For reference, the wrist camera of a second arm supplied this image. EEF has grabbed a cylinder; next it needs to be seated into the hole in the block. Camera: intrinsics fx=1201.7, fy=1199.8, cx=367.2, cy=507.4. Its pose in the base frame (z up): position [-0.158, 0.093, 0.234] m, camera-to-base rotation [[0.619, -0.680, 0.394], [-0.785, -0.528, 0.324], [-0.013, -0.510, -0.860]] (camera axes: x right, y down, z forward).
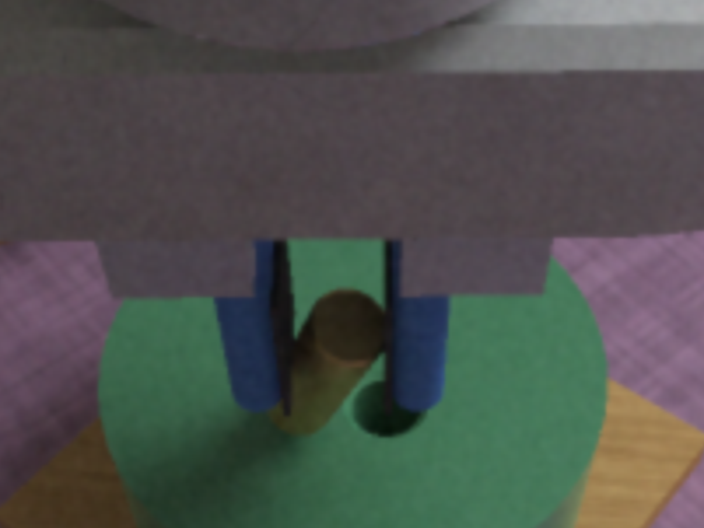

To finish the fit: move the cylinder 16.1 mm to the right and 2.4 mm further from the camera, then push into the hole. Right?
Not yet. Tilt the cylinder's top 13.1° to the left and 20.3° further from the camera, pivoting on its tip. Then make that move, and push it straight in.

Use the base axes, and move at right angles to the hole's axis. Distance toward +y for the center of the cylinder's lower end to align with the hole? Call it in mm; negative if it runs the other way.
-10.5

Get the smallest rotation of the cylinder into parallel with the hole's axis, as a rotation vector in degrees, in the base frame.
[-23, 6, 0]

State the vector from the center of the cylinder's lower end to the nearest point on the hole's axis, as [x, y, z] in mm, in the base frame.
[12.5, -10.5, 0.0]
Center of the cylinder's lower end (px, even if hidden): (298, 403)
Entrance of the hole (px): (385, 403)
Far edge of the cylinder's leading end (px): (299, 374)
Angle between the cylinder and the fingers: 22.7°
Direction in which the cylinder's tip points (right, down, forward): [-0.23, 0.19, 0.95]
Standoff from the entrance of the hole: 4.8 mm
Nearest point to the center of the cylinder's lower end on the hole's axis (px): (385, 388)
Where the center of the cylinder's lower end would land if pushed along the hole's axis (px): (300, 418)
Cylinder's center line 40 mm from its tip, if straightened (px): (282, 252)
